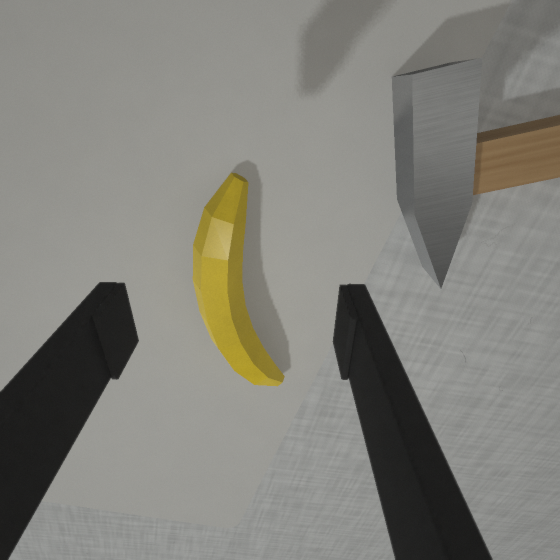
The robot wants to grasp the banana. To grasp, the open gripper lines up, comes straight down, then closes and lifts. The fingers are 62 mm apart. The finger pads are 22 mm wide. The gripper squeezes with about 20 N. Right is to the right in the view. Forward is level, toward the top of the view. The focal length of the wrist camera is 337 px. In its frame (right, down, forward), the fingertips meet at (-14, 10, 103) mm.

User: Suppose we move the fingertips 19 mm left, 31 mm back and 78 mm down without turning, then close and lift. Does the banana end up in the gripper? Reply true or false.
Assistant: true

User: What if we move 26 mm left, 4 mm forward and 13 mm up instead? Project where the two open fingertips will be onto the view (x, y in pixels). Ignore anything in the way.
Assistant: (11, 331) and (246, 332)

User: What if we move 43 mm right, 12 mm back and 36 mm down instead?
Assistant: (274, 284) and (421, 285)

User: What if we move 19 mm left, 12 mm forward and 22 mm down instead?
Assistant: (93, 247) and (275, 248)
